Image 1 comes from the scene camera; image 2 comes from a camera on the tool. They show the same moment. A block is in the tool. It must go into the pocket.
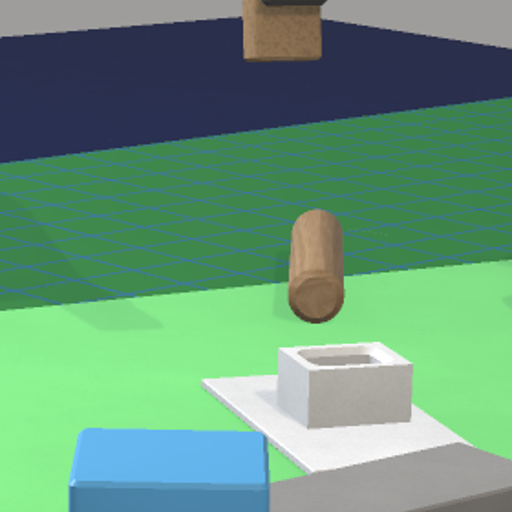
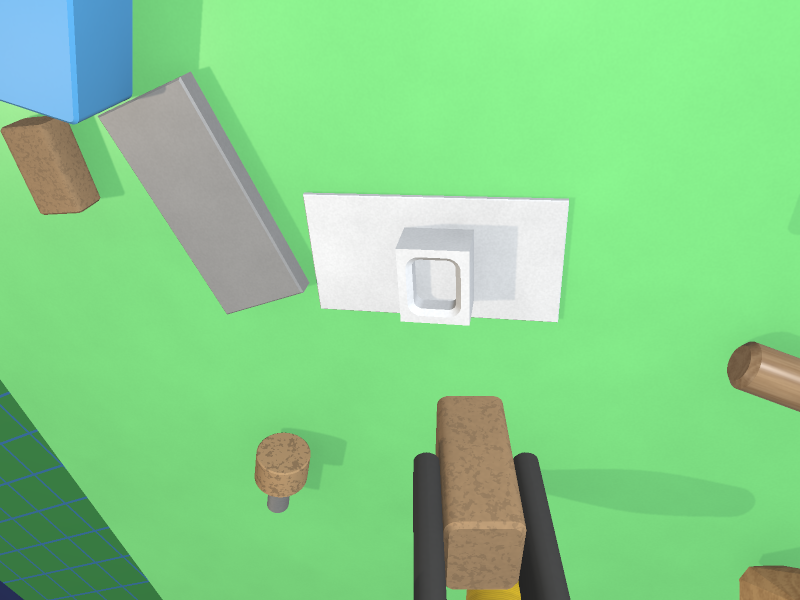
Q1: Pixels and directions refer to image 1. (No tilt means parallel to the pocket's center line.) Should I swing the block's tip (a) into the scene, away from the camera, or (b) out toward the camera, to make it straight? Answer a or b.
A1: a

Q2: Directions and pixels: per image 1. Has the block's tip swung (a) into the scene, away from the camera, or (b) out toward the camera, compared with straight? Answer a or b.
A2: b

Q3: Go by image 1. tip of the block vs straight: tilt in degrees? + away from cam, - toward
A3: -9.6°

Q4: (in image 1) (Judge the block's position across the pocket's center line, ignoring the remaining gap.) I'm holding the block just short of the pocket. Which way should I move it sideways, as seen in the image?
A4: Right.

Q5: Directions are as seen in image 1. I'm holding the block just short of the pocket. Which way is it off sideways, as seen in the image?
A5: Left.

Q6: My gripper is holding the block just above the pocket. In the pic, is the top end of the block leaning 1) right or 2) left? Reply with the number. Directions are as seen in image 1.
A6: 2

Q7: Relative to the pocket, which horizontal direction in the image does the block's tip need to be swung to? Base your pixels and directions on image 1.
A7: Left

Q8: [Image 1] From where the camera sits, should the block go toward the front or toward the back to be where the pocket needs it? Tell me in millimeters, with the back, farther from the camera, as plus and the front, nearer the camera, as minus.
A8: -11.8 mm

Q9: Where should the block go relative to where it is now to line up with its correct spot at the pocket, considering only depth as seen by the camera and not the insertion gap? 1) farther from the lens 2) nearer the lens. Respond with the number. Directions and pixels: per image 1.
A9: 2
